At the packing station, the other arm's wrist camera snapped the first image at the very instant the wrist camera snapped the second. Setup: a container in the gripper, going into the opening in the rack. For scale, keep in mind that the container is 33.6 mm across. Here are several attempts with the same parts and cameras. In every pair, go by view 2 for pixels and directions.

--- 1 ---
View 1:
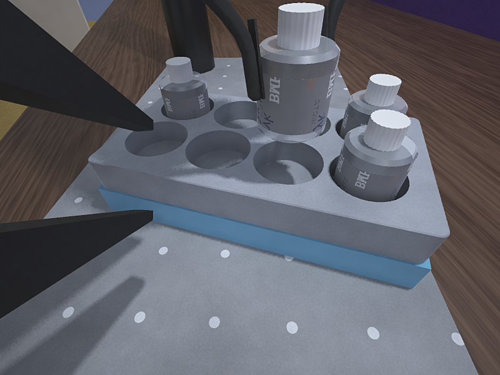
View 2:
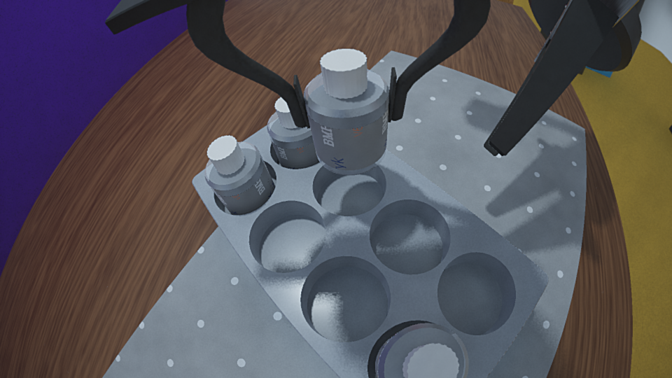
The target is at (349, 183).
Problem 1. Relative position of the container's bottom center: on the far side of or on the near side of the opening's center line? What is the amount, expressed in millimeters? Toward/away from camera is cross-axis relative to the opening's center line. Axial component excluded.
2.1 mm to the far side
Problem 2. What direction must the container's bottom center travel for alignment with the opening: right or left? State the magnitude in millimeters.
2.7 mm left
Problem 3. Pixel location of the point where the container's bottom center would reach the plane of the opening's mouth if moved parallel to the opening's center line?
(353, 179)

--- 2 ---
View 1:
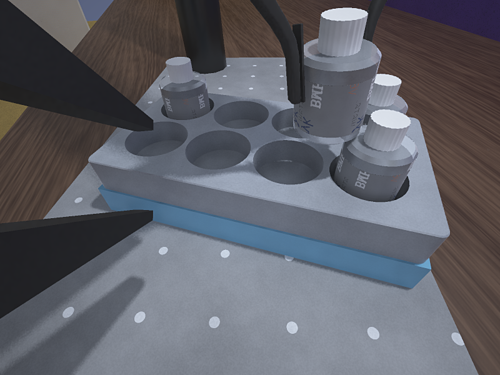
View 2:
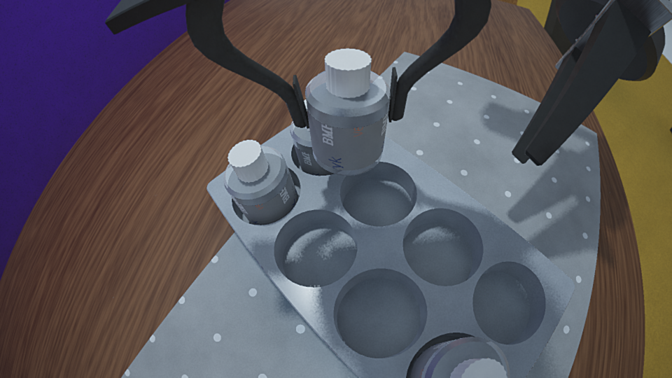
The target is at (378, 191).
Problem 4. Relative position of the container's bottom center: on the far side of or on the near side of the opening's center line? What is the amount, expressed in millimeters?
9.3 mm to the far side
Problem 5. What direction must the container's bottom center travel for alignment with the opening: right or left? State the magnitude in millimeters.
15.0 mm right
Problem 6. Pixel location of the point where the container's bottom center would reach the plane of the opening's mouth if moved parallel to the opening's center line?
(350, 177)

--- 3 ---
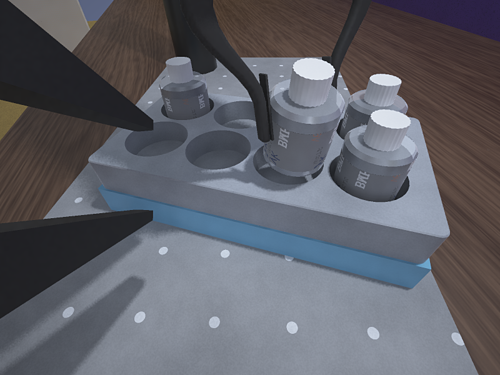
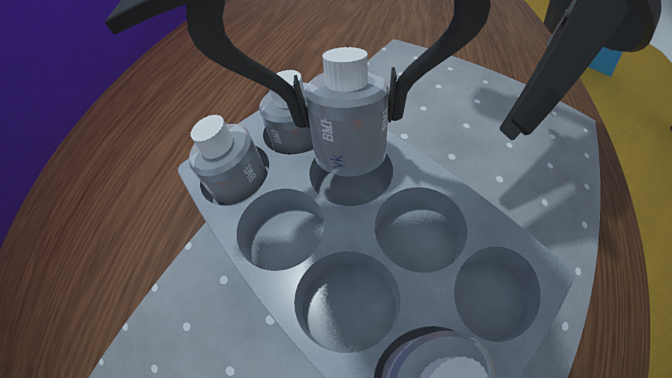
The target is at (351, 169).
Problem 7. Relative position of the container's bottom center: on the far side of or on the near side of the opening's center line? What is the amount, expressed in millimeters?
4.2 mm to the far side
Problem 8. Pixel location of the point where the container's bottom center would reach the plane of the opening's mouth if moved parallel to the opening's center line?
(350, 162)

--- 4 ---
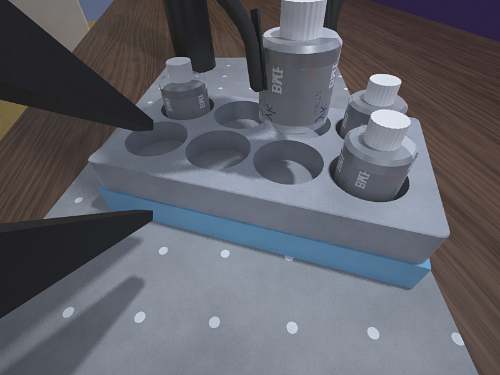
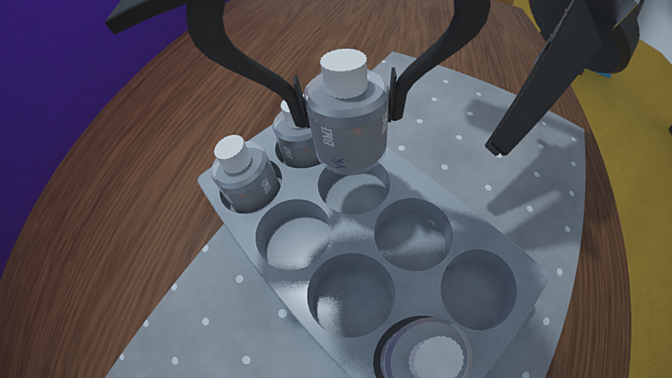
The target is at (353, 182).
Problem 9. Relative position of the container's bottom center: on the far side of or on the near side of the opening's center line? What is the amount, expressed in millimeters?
0.0 mm
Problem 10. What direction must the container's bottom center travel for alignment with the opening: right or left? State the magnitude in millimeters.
0.0 mm
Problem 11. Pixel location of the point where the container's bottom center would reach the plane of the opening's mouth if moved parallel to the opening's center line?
(353, 182)

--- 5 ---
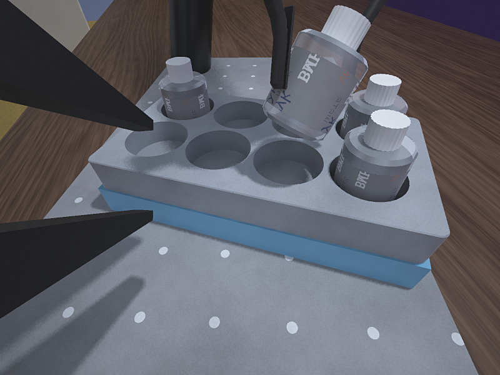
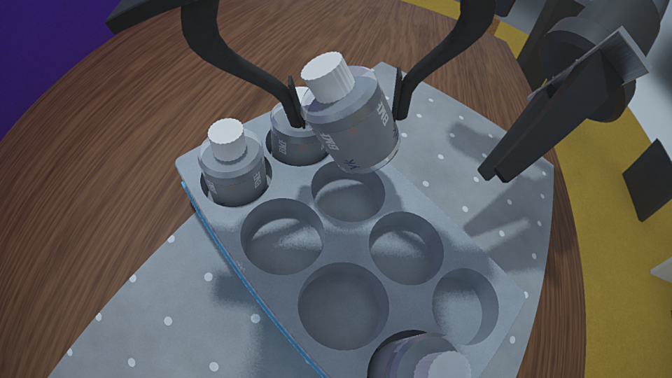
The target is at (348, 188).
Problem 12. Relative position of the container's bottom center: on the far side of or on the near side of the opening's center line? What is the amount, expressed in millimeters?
6.9 mm to the far side
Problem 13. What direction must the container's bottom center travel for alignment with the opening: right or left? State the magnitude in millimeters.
3.0 mm left
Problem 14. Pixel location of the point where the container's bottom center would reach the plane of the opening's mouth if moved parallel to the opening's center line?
(357, 180)
